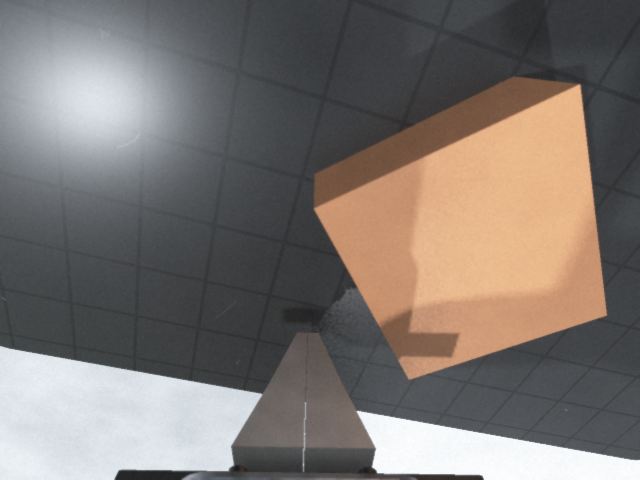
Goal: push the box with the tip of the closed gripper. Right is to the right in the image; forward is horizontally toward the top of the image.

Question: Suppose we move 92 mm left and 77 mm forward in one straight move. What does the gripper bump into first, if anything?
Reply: Nothing

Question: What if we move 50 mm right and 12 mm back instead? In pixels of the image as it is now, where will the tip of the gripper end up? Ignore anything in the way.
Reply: (418, 358)

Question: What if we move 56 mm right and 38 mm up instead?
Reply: (469, 421)
